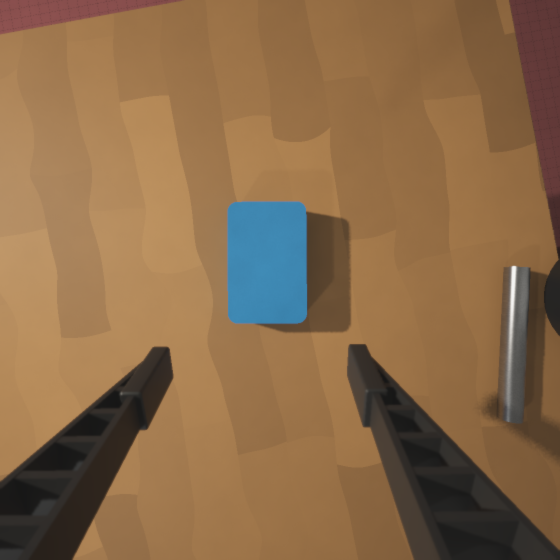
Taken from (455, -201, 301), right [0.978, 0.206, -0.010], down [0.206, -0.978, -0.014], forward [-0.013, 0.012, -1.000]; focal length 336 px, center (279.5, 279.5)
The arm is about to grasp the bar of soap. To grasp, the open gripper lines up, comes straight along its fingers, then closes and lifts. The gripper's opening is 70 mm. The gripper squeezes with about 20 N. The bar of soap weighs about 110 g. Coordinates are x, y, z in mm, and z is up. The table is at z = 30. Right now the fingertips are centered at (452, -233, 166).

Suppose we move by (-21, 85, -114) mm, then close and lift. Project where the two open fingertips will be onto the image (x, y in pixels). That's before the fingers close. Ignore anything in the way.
(219, 208) and (313, 207)

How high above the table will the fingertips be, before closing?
22 mm

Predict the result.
It's held firmly, and lifts cleanly.

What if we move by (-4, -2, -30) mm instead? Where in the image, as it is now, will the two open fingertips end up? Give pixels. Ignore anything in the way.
(182, 350) and (326, 348)

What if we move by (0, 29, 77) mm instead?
(59, 298) and (469, 291)
